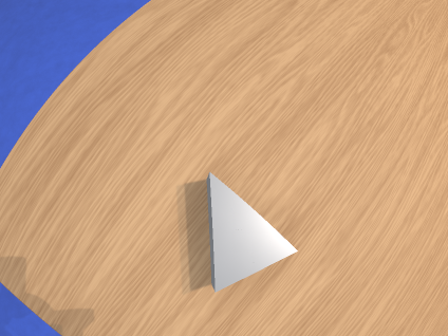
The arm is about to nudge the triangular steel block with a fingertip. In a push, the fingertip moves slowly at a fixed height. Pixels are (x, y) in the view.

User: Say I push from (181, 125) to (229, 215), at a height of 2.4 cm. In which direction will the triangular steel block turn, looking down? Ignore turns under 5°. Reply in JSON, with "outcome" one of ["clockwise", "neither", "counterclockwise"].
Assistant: {"outcome": "neither"}
